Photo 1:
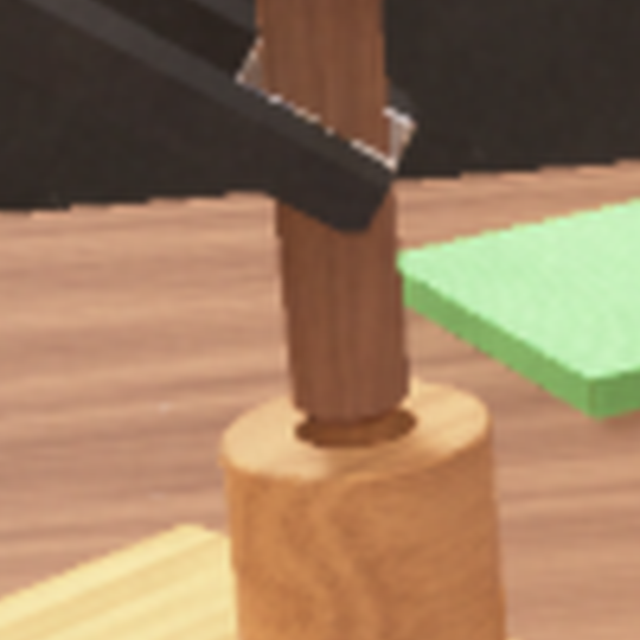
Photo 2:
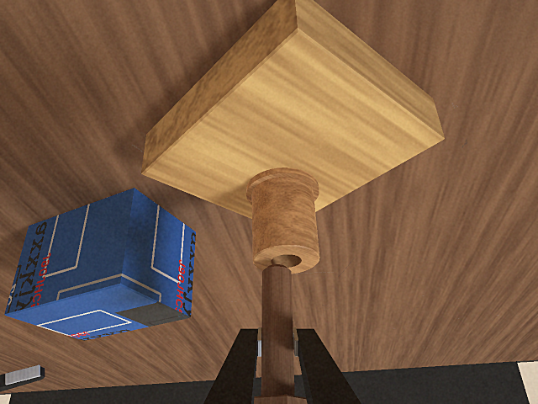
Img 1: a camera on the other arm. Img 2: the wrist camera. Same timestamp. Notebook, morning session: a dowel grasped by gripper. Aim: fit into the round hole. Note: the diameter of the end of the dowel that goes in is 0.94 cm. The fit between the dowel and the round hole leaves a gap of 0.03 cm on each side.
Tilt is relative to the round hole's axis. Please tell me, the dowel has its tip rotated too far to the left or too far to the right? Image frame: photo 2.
Too far to the right.
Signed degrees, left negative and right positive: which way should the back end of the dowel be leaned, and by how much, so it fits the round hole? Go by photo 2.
+2°
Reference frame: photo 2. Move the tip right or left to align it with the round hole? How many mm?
3.2 mm right
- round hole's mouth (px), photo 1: (356, 426)
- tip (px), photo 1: (352, 412)
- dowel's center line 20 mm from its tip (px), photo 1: (332, 172)
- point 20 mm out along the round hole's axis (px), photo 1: (337, 187)
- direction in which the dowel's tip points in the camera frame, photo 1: [0.05, 0.97, 0.25]
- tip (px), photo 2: (276, 268)
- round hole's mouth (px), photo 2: (286, 261)
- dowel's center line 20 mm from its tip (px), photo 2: (277, 330)
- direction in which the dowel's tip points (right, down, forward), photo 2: [0.00, -0.85, 0.53]
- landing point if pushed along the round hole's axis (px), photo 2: (276, 261)
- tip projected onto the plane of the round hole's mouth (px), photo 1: (354, 440)
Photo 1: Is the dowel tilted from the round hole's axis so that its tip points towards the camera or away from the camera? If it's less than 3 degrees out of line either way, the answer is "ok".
ok
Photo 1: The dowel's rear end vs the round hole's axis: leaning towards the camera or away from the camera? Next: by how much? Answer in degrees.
2 degrees towards
